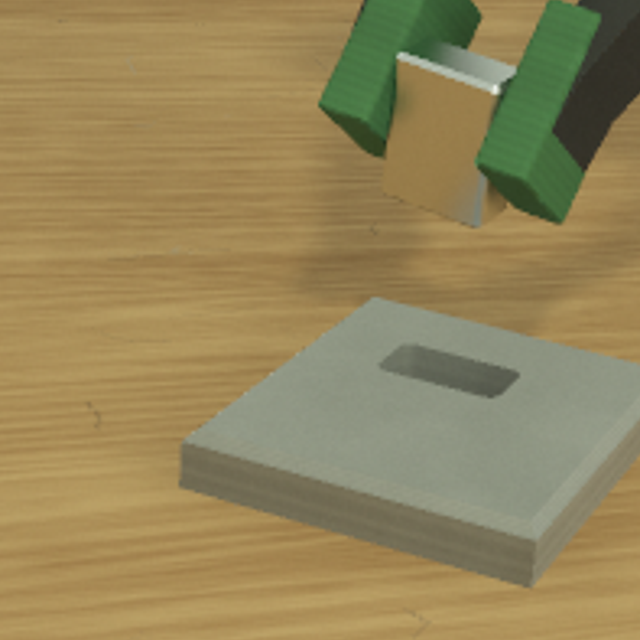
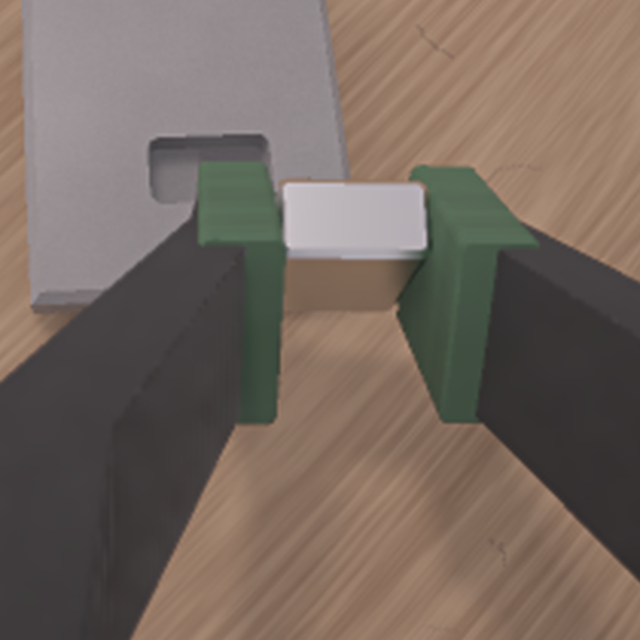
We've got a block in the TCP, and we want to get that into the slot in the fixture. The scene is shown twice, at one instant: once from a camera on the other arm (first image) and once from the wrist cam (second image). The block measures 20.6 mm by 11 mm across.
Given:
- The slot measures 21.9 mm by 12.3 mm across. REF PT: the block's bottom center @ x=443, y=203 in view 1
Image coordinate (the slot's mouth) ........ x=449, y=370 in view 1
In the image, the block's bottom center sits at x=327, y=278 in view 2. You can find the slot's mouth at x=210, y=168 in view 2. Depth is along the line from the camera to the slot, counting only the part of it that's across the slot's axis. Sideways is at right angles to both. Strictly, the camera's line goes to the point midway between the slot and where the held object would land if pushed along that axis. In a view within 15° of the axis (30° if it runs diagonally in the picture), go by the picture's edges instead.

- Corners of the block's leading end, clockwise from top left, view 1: x=384, y=194, x=411, y=177, x=501, y=211, x=476, y=230
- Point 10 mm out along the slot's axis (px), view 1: x=454, y=315
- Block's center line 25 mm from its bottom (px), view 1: x=460, y=73
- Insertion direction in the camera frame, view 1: [-0.12, 0.93, 0.36]
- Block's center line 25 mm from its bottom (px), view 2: x=352, y=222
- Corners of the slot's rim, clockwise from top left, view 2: x=146, y=138, x=268, y=132, x=275, y=198, x=151, y=204
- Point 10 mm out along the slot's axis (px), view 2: x=217, y=149
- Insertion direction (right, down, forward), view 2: [-0.10, 0.31, 0.95]
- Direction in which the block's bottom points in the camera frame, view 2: [-0.01, 0.39, 0.92]
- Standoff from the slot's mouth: 18.6 mm
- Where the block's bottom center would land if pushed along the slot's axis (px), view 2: x=303, y=302
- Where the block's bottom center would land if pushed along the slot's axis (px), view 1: x=434, y=300
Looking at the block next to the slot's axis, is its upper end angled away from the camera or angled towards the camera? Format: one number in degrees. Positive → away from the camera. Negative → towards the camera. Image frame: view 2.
2
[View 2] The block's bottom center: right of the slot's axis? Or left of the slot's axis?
Right
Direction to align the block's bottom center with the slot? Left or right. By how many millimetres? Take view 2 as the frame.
Left, 26.0 mm
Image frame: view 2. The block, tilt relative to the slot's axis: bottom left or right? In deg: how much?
Right, 7 deg
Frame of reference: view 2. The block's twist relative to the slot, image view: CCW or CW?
CW
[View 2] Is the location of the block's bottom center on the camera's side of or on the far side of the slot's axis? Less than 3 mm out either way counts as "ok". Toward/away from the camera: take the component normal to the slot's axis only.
Camera's side
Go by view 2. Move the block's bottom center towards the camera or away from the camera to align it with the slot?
Away
